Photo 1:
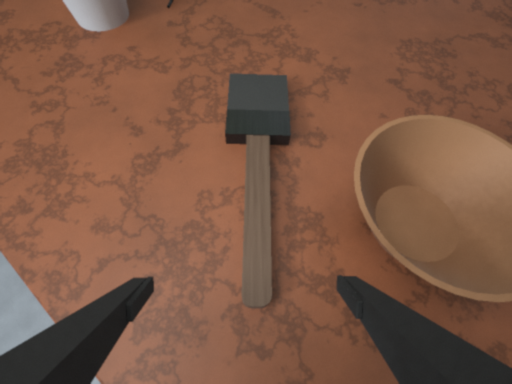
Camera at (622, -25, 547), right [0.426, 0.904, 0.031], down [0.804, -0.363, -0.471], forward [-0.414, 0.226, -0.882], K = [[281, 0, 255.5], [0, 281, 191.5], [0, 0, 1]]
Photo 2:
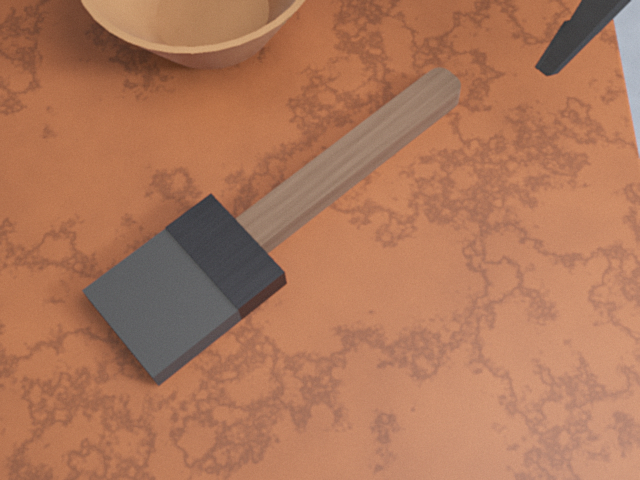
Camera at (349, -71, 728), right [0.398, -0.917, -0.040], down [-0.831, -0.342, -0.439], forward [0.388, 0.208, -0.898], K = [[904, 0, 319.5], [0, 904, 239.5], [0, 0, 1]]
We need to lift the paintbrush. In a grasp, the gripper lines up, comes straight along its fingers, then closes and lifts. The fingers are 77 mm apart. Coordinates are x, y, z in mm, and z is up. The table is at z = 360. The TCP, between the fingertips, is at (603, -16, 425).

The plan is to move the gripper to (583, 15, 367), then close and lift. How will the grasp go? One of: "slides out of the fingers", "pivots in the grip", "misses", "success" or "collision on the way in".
success
